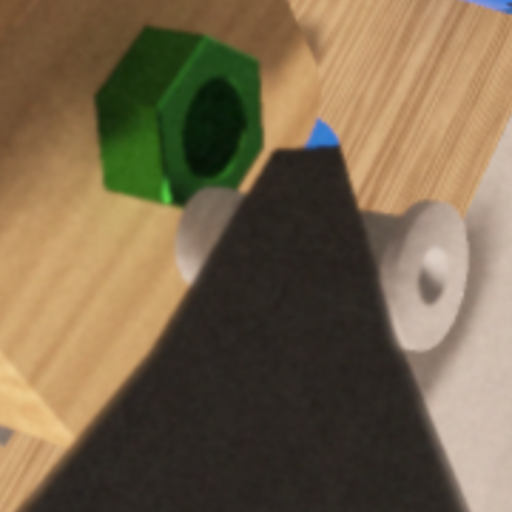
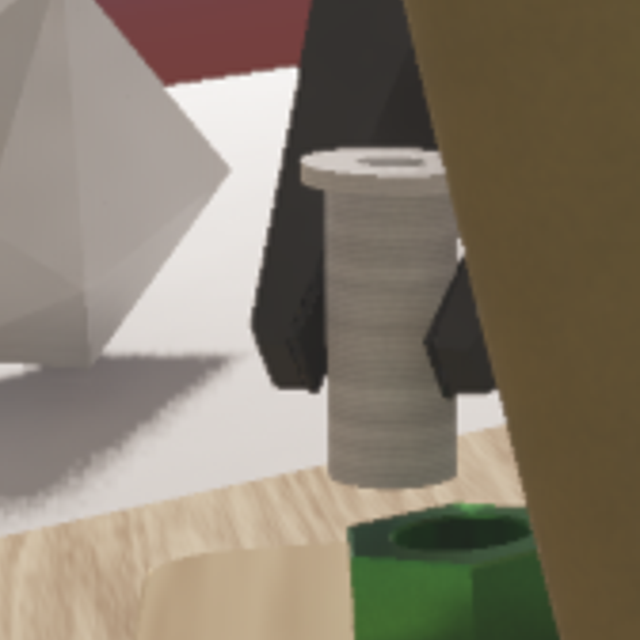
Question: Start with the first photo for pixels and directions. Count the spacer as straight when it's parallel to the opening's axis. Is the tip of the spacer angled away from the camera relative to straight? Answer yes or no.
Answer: yes
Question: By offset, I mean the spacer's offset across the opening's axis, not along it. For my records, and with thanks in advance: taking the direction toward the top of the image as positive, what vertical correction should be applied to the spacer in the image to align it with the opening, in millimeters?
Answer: +13 mm
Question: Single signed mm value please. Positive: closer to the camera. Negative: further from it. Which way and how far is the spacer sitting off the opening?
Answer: 2
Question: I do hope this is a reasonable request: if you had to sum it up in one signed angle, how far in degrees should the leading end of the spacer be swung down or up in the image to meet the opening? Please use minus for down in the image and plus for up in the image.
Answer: +3°
